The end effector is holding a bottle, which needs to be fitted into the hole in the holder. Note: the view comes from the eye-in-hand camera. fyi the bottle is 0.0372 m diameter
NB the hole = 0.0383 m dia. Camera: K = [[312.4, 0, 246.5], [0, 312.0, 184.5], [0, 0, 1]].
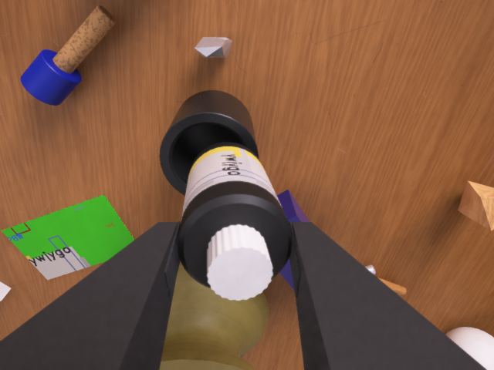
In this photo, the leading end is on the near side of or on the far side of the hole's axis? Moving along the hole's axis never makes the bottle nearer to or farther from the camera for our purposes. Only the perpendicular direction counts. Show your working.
Leading end at (226, 177), hole at (209, 161)
Gap along the axis ≈ 7.1 mm
Pushed straight in, it lands at (226, 170)
Its miss has a component of 8.3 px to the far side
Scale that way ≈ 1.74 px/mm
Offset = 8.3 / 1.74 = 4.8 mm
Final answer: far side

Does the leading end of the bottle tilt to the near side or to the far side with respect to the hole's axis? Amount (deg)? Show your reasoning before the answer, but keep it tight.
If it were straight, the bottle would be seen about 28° from end-on
It's seen about 22° from end-on
Its back end leans 28 - 22 = 6° to the near side, so its leading end points to the far side
Final answer: 6° to the far side

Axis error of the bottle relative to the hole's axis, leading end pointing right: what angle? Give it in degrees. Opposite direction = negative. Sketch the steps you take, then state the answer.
Leading end at (226, 177)
50 mm back along its center line: (233, 228)
If it were straight, that would be at (225, 240)
The difference has a component of 7.3 px right
At about 2.78 px/mm, that's 7.3 / 2.78 = 2.6 mm
Its back end leans asin(2.6 / 50) = 3° that way, so its leading end points left
Final answer: -3
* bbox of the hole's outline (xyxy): [172, 125, 246, 193]
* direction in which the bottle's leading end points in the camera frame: [-0.11, -0.39, 0.91]
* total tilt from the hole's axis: 7°
